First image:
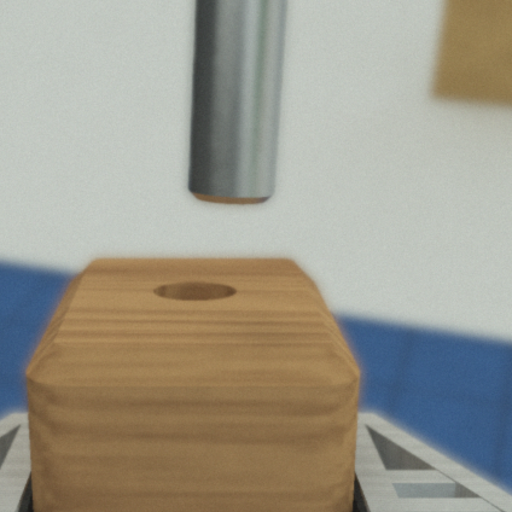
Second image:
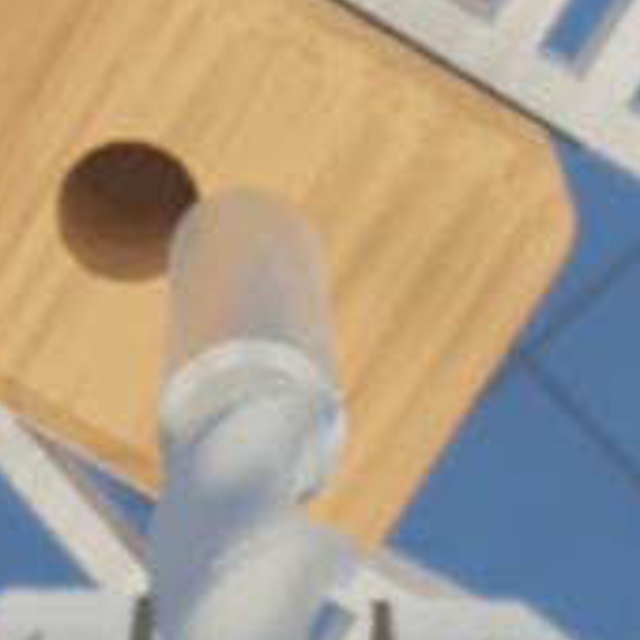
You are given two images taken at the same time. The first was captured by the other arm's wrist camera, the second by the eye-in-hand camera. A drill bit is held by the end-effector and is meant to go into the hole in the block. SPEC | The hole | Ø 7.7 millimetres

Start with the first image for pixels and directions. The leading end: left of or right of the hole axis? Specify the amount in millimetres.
right, 3 mm
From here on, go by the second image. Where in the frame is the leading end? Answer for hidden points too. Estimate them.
(245, 259)
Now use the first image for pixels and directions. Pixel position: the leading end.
(230, 200)
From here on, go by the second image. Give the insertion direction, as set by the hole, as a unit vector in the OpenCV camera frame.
[0.03, -0.34, 0.94]
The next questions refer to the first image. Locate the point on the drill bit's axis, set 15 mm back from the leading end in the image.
(241, 7)
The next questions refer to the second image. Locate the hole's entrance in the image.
(128, 211)
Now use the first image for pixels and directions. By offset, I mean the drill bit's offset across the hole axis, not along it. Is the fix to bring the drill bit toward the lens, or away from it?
Away from the lens, 5 mm.
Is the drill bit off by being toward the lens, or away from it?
Toward the lens, 5 mm.
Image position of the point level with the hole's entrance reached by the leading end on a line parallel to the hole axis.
(229, 305)
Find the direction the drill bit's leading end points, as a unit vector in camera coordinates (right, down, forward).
[-0.04, 0.93, 0.36]
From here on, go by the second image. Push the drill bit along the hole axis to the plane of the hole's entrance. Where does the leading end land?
(248, 216)
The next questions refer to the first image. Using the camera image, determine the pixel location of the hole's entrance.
(195, 291)
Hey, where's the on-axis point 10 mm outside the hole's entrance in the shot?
(195, 179)
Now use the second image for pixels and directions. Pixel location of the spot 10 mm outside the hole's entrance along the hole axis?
(119, 259)
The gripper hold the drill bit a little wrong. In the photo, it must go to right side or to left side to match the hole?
Left side
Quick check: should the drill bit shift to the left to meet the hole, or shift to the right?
It should shift to the left.
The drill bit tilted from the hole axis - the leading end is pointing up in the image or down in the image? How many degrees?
down, 2 degrees
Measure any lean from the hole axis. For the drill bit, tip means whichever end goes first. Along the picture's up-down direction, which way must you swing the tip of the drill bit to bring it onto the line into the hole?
Upward
